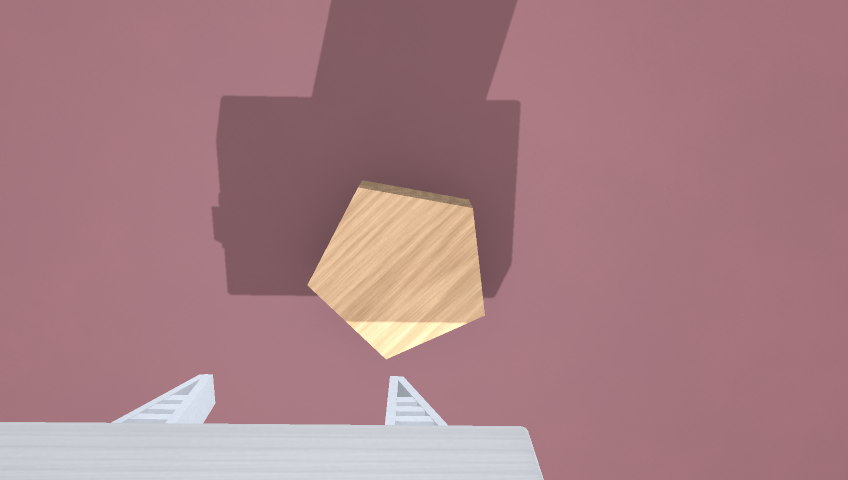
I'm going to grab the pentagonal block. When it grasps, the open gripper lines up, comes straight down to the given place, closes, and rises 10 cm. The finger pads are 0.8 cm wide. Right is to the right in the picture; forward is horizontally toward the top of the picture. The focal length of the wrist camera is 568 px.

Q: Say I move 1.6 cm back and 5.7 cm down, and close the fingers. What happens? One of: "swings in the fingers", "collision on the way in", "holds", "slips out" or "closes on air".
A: collision on the way in
